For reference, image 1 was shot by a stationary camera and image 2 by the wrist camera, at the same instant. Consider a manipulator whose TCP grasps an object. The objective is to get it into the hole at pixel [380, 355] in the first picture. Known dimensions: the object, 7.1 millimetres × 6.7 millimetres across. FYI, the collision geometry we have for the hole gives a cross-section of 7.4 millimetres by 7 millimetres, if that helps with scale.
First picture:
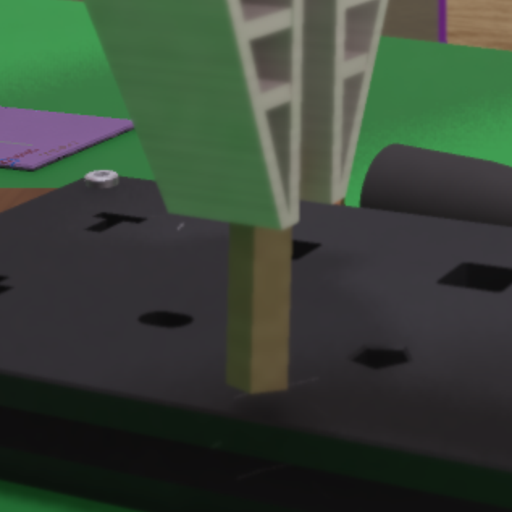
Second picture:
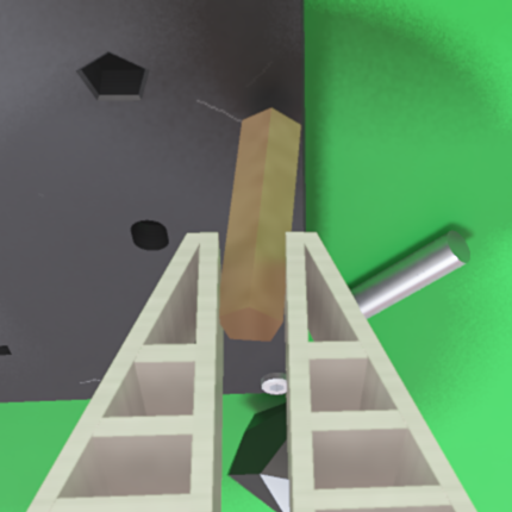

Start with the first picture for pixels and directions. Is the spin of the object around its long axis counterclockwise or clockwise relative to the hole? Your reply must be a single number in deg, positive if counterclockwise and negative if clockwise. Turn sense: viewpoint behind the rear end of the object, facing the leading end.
-2

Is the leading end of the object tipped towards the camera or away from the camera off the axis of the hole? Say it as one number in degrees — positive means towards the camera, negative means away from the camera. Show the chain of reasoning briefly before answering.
If it were straight, the object would be seen about 67° from end-on
It's seen about 71° from end-on
Its rear end leans 71 - 67 = 4° away from the camera, so its leading end points towards the camera
So: 4

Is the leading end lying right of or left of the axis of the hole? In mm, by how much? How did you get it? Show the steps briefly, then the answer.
Leading end at (259, 383), hole at (380, 355)
Gap along the axis ≈ 2.4 mm
Pushed straight in, it lands at (259, 402)
Its miss has a component of 122.3 px left
Scale that way ≈ 8.49 px/mm
Offset = 122.3 / 8.49 = 14.4 mm
So: Left, 14.4 mm

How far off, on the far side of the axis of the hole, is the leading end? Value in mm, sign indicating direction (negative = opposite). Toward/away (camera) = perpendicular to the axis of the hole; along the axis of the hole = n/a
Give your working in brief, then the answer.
The first picture: leading end at (259, 383), hole at (380, 355)
The second picture: leading end at (271, 129), hole at (114, 79)
Let g be the gap along the axis, d the offset away from the first picture's camera, and s the offset to the right in the first picture
s ≈ -14.4 mm
In the first picture it looks -2.8 mm out along the axis: 0.93 g + 0.38 d + 0.01 s = -2.8
In the second picture it looks 19.0 mm across the axis (right is positive): -0.74 d - 0.67 s = 19.0
Solving: g = 2.3 mm, d = -12.6 mm
So: -12.6

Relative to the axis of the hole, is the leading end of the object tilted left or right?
Left

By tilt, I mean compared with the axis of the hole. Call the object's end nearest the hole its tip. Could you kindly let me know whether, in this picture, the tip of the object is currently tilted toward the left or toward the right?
The tip is tilted toward the left.
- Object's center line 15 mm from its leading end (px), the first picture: (262, 255)
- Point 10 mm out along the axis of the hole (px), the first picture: (379, 278)
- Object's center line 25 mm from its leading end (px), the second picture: (252, 299)
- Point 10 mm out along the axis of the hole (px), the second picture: (108, 144)
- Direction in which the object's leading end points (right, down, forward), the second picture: [0.02, -0.83, 0.56]
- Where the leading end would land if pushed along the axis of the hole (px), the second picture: (271, 114)
